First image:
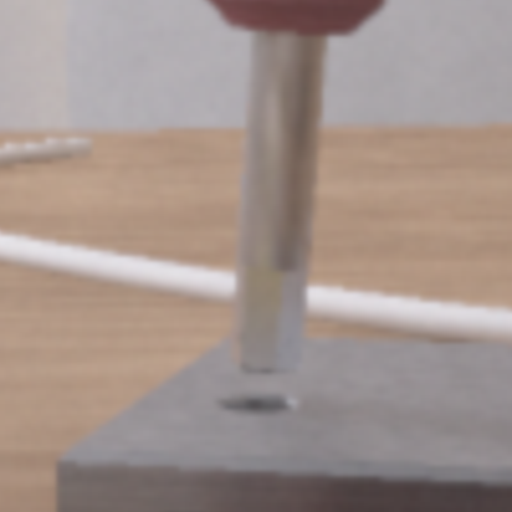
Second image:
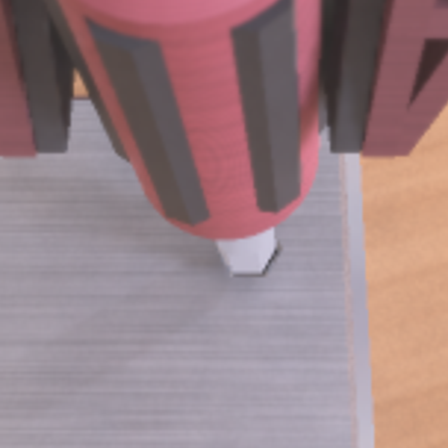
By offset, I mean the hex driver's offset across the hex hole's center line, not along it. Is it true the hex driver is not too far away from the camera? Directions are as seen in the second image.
Yes

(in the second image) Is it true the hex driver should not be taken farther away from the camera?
No

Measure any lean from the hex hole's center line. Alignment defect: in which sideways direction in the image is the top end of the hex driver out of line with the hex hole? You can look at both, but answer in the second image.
Left

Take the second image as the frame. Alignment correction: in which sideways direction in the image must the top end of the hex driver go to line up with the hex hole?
Right

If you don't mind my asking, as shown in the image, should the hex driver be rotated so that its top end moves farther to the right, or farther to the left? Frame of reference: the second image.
Its top end should move 5.1° farther to the right.
